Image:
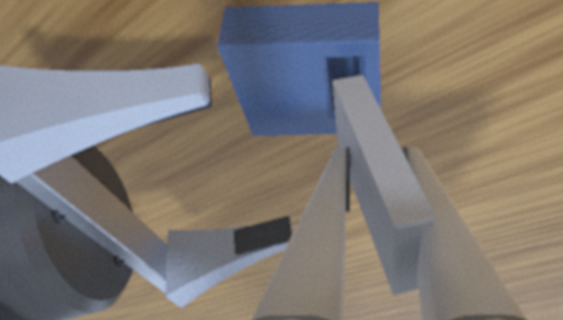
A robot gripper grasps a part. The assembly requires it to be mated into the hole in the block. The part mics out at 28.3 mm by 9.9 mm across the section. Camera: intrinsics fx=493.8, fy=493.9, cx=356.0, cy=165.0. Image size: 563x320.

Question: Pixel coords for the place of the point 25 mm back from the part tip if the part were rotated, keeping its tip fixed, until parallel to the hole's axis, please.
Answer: (348, 176)
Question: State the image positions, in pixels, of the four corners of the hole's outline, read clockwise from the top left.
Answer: (325, 61), (359, 60), (362, 114), (333, 115)
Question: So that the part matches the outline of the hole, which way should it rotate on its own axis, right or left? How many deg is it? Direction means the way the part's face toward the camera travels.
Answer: 3° left
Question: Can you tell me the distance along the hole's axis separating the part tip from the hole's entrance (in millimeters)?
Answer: 16
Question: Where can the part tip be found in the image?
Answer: (349, 112)
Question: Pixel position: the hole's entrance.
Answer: (345, 89)
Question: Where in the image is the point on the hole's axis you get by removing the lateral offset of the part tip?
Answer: (344, 125)
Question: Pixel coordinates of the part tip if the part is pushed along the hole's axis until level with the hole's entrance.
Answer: (349, 76)
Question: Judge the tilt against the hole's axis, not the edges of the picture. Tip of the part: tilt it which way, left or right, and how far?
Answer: 15° to the right
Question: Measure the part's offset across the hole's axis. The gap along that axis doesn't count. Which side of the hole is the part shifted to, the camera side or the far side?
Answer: The camera side, 7 mm.
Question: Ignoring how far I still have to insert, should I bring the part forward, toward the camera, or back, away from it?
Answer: I should bring it back.
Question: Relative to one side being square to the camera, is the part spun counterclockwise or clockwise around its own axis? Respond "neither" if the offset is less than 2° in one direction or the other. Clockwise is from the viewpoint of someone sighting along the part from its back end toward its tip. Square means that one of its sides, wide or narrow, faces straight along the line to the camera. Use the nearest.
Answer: clockwise
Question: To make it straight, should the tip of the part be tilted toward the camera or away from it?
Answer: The tip should be tilted 16° toward the camera.
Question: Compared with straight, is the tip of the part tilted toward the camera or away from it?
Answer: The tip is tilted 16° away from the camera.
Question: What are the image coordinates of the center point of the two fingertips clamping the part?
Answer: (376, 151)
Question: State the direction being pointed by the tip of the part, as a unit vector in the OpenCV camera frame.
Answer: [-0.26, -0.65, 0.71]
